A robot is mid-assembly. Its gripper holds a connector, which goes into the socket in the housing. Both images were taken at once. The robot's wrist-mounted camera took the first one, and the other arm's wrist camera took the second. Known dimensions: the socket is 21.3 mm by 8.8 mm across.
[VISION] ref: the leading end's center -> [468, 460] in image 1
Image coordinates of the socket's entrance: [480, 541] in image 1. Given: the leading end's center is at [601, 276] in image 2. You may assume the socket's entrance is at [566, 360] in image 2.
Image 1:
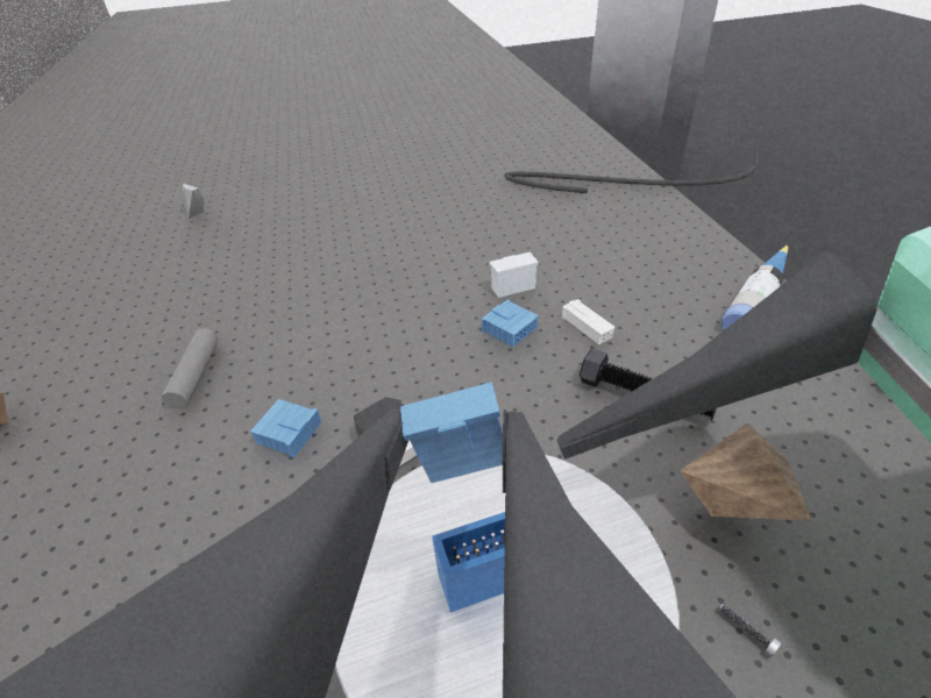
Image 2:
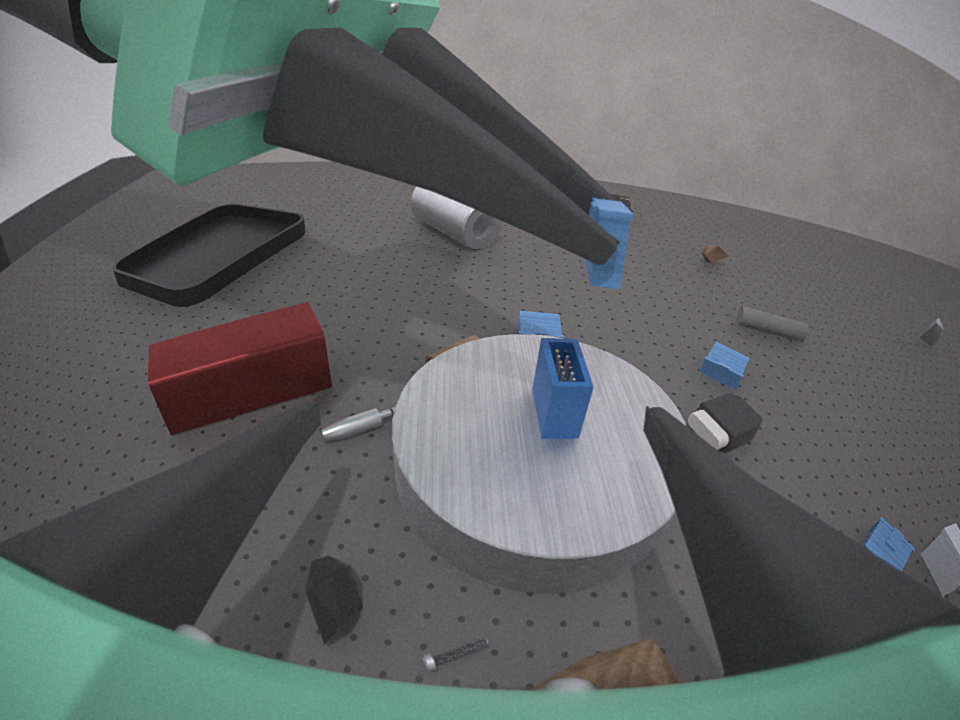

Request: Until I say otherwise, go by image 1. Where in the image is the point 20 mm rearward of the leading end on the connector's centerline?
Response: [450, 413]

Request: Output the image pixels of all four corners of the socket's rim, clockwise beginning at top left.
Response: [441, 539], [508, 517], [520, 542], [450, 566]

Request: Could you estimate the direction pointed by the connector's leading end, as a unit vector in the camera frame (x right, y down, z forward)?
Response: [0.23, 0.68, 0.70]

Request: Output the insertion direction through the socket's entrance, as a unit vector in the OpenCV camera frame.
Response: [0.05, 0.74, 0.67]

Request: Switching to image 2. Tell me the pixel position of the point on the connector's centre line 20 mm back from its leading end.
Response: [610, 211]

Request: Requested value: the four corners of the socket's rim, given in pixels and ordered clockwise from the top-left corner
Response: [548, 341], [572, 342], [585, 382], [558, 381]

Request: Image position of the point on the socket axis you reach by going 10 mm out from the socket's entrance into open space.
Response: [571, 336]

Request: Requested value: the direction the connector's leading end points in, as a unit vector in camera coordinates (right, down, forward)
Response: [-0.06, 0.89, 0.45]

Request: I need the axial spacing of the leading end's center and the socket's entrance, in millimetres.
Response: 32 mm

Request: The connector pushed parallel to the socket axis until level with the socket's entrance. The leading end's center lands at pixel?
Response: [582, 360]

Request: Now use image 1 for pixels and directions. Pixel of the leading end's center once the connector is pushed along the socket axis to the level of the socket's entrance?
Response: [472, 525]

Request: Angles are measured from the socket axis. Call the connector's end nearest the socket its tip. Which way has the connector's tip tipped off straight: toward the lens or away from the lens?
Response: Away from the lens, by 3°.

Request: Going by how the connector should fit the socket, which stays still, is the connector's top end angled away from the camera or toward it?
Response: The top end is angled 3 degrees toward the camera.

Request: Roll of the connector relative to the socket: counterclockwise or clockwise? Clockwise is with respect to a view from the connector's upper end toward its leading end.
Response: Clockwise

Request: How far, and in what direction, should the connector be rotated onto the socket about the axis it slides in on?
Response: 11 degrees counterclockwise

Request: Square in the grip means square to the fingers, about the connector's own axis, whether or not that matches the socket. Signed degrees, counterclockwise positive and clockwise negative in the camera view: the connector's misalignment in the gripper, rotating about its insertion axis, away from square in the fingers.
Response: 12°

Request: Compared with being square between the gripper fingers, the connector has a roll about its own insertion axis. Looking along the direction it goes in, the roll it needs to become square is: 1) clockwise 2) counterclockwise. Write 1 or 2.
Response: 1

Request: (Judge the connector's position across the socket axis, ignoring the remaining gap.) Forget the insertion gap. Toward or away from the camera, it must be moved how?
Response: Toward the camera

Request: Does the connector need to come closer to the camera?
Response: Yes.

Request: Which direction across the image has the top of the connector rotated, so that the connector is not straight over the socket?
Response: Left

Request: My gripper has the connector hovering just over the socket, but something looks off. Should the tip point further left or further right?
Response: Further left.

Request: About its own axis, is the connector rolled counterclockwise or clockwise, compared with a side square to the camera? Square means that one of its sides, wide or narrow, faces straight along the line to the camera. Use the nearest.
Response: Clockwise

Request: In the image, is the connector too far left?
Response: Yes

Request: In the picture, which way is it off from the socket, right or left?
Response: left

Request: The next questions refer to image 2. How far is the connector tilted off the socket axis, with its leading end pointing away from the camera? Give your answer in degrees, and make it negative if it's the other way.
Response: -10

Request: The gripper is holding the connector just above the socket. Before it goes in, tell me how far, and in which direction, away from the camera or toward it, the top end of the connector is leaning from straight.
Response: 10 degrees, away from the camera
